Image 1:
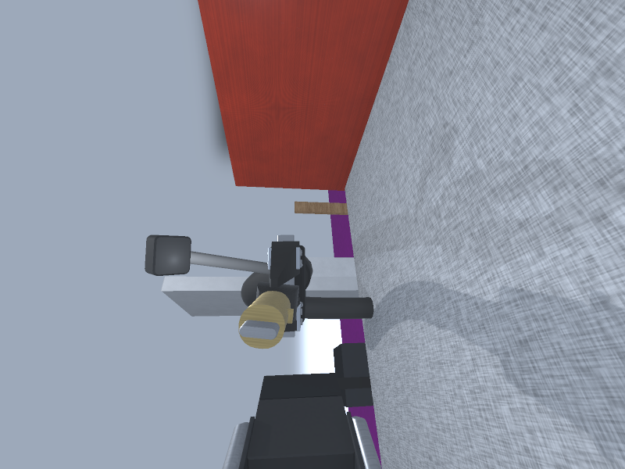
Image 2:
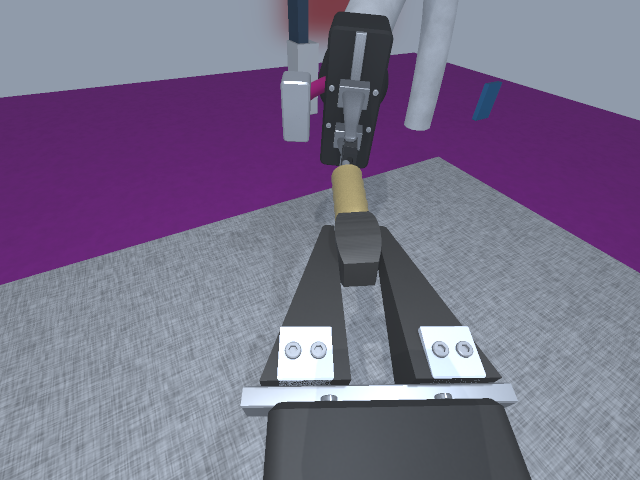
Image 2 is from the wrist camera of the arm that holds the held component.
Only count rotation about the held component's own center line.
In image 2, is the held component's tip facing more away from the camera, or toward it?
Away
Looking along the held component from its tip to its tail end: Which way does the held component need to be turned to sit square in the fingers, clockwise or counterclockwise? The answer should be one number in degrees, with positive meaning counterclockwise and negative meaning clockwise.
+7
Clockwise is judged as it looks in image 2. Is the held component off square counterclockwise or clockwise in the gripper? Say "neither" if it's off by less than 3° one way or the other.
Counterclockwise
